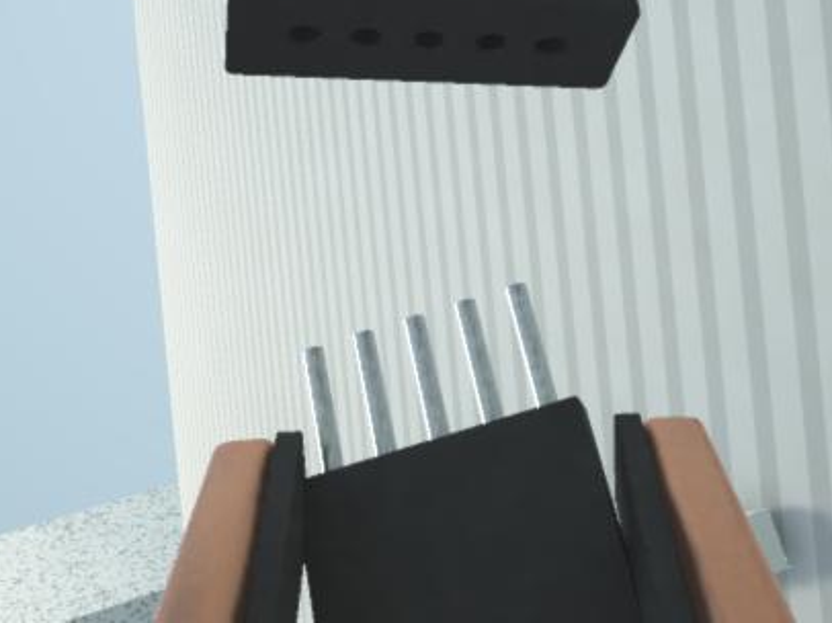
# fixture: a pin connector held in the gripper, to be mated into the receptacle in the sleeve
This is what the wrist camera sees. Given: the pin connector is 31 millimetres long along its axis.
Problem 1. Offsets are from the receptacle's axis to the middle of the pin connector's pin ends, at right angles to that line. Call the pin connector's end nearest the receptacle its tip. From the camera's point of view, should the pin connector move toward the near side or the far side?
Toward the near side.
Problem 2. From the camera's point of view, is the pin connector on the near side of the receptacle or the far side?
The far side.
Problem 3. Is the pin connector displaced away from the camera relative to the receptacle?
Yes
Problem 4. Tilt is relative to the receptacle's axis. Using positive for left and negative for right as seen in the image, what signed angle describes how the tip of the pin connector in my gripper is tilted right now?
11°
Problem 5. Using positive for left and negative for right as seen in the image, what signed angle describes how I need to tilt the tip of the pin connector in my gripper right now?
-11°
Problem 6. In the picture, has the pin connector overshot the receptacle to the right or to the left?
It has overshot to the left.
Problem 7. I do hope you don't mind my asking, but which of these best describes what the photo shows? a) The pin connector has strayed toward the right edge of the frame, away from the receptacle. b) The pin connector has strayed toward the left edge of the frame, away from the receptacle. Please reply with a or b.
b
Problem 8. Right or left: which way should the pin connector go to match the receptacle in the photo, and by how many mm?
Right, 2.3 mm
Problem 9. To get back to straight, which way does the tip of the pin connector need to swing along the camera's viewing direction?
Away from the camera
